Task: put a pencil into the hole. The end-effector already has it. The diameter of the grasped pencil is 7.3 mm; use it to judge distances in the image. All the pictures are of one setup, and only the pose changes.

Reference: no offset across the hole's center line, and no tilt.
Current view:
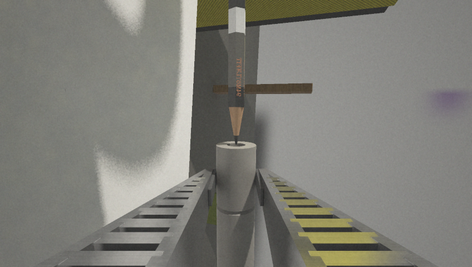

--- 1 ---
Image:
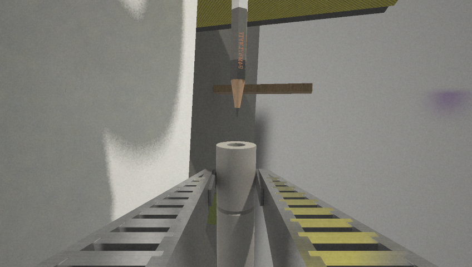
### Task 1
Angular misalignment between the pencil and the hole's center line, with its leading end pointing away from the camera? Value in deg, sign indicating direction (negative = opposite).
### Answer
-2.4
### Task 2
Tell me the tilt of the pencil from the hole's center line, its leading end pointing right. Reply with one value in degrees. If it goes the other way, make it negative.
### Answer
-1.0
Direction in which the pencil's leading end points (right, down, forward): [-0.02, 1.00, 0.09]

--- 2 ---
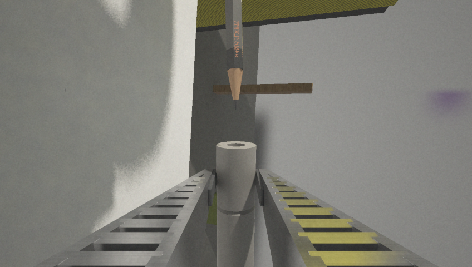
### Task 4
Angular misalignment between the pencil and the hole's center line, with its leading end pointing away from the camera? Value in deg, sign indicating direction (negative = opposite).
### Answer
-10.4
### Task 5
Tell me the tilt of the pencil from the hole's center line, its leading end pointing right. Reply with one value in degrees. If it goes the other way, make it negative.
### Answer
1.6
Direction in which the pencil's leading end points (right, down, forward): [0.02, 1.00, -0.05]

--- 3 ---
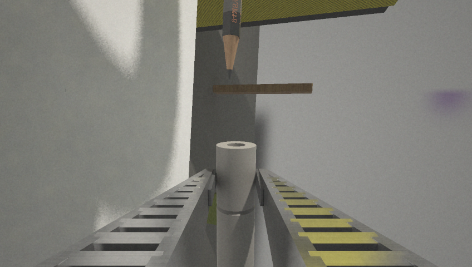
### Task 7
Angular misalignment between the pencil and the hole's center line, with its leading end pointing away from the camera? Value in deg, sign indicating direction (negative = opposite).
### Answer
1.9
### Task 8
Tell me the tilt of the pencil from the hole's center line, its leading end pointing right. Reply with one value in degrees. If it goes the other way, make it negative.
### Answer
-2.9
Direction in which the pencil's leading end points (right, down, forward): [-0.06, 0.98, 0.17]

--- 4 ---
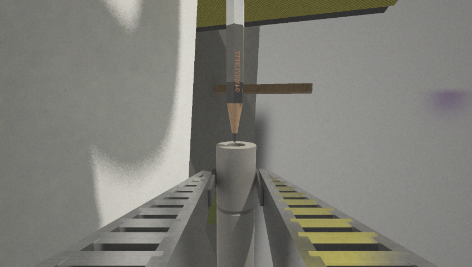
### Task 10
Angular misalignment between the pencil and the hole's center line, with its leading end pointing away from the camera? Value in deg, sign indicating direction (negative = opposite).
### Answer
0.0
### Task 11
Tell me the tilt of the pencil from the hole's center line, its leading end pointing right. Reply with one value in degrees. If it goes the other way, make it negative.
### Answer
0.0
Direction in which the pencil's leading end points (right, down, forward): [-0.01, 0.99, 0.14]

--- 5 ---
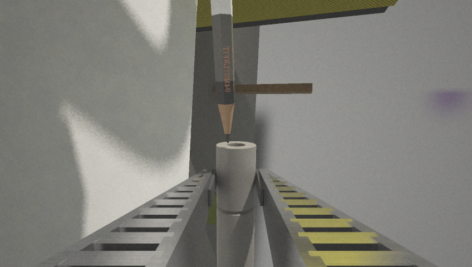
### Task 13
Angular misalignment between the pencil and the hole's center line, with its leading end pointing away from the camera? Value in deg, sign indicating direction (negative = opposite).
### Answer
10.6
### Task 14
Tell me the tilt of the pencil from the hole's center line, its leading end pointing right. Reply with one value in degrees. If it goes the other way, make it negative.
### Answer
2.3
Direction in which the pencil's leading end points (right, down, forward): [0.03, 0.95, 0.31]

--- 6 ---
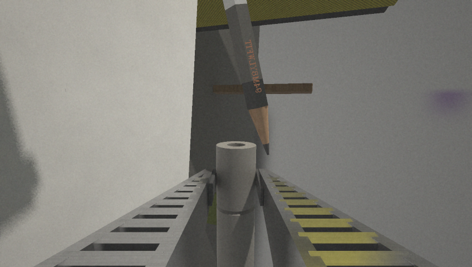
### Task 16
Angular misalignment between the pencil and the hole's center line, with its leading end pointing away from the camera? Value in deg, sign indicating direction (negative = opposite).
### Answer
4.3
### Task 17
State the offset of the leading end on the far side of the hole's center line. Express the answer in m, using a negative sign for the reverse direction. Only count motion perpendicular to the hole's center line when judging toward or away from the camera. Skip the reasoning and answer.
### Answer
-0.020
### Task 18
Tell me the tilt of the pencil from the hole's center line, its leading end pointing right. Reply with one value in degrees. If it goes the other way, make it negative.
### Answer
13.5
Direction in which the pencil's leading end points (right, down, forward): [0.23, 0.95, 0.19]

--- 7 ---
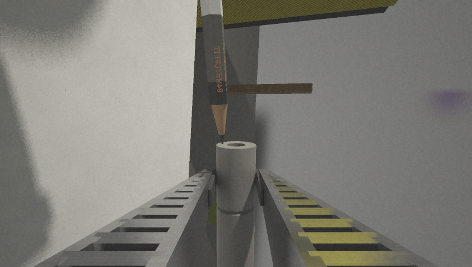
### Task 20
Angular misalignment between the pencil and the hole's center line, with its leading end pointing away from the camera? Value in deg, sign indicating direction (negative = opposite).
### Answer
9.0
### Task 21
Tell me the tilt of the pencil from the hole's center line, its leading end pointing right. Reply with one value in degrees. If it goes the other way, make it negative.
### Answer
3.7
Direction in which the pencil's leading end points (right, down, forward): [0.05, 0.96, 0.29]
